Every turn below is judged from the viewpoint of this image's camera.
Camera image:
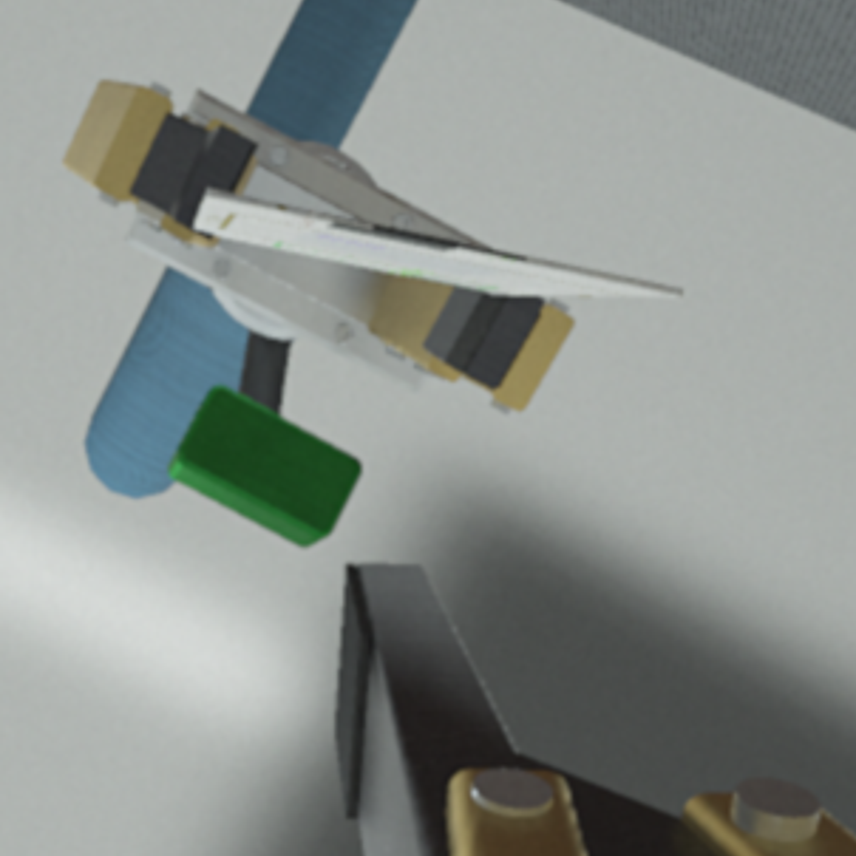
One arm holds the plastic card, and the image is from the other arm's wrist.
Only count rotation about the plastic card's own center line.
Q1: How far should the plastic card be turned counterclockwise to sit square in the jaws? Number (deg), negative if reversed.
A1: -16
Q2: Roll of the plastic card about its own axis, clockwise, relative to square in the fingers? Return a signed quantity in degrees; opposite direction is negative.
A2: -16
